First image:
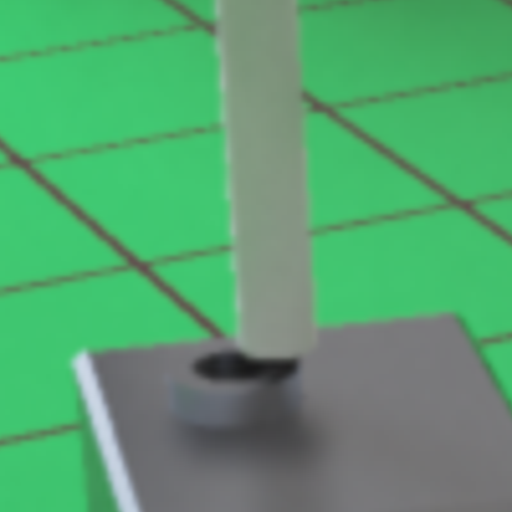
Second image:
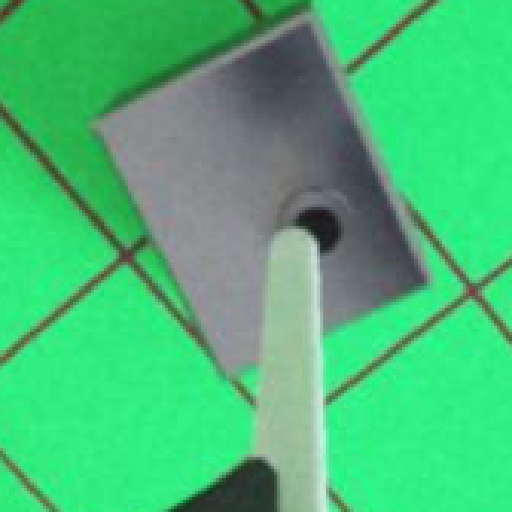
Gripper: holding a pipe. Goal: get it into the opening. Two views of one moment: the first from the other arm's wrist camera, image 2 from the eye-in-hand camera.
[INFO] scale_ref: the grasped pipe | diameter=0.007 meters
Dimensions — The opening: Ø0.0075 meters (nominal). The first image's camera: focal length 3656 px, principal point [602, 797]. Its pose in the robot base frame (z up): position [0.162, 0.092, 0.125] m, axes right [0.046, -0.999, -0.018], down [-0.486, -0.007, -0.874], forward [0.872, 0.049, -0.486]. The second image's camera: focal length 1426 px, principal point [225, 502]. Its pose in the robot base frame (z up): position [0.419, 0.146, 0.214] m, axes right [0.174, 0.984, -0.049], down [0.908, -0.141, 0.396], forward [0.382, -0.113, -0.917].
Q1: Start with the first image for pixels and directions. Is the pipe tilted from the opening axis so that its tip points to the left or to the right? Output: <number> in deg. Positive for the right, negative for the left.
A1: 0
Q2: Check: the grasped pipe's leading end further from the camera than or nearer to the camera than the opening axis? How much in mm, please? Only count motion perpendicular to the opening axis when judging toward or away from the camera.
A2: Further, 1.5 mm
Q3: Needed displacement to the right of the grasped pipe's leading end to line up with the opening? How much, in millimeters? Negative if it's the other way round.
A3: -4.1
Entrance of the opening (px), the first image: [233, 365]
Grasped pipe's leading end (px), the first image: [278, 344]
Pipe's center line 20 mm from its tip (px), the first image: [264, 130]
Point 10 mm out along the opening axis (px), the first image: [226, 260]
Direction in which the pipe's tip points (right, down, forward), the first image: [0.02, 0.87, 0.49]
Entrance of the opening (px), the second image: [316, 231]
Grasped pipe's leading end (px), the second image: [293, 250]
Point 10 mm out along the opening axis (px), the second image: [317, 246]
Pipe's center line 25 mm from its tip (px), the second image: [292, 293]
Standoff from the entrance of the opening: 1.2 mm
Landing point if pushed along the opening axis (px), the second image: [293, 248]
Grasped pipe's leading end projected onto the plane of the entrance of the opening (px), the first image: [279, 357]
